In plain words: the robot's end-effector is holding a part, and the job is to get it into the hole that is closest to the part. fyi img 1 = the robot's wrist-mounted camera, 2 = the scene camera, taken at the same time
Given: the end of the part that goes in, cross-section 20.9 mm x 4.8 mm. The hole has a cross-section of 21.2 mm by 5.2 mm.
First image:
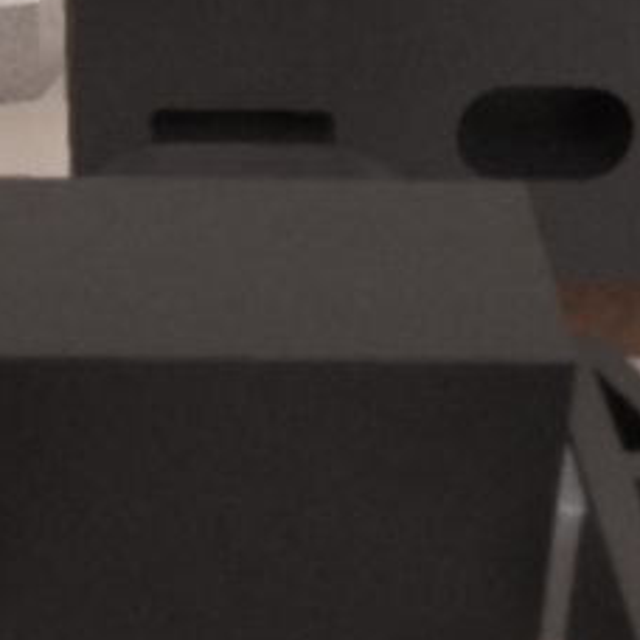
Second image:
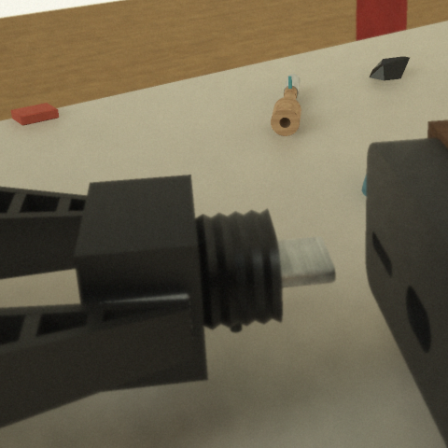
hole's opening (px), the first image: (242, 130)
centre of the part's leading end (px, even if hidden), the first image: (244, 193)
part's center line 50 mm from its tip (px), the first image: (252, 465)
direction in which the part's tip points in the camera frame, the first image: [0.00, -0.54, 0.84]
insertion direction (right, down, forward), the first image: [0.00, -0.54, 0.84]
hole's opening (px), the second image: (381, 253)
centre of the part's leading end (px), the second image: (328, 258)
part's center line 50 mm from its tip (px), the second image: (146, 275)
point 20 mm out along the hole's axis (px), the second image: (311, 260)
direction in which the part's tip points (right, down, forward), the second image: [0.99, -0.08, 0.13]
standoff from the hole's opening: 15.4 mm
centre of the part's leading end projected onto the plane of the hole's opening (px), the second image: (381, 253)
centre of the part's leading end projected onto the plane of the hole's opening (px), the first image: (242, 130)
